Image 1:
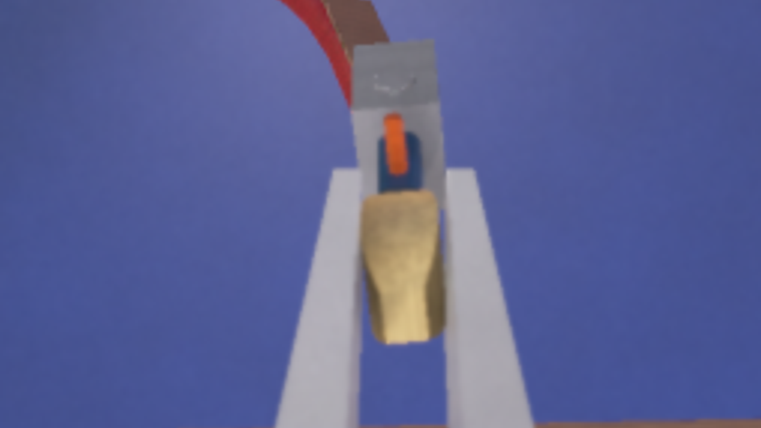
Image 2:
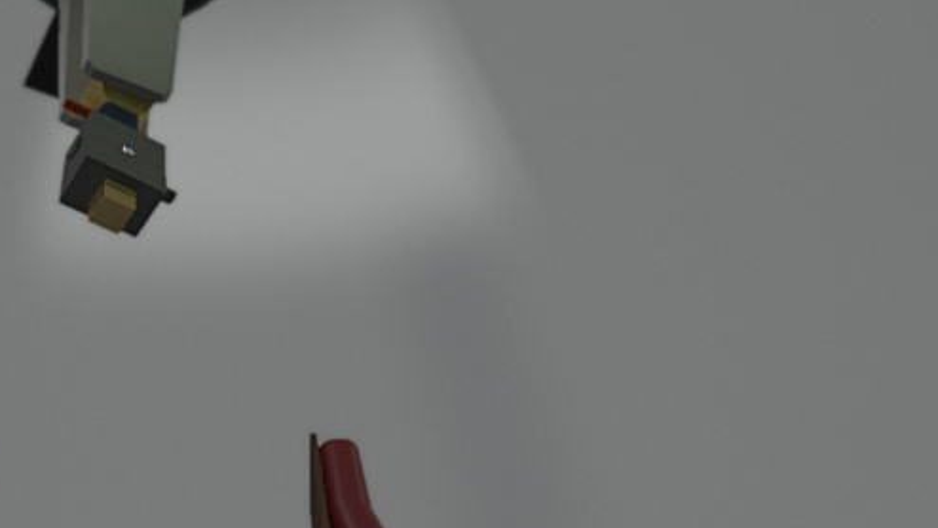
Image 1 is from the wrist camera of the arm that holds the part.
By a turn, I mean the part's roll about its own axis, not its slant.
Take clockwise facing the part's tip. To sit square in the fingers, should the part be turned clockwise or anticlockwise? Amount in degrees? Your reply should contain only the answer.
anticlockwise, 6 degrees
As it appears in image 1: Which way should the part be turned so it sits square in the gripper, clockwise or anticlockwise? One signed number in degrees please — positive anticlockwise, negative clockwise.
-6
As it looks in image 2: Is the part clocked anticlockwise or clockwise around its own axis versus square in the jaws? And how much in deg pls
clockwise, 6 degrees
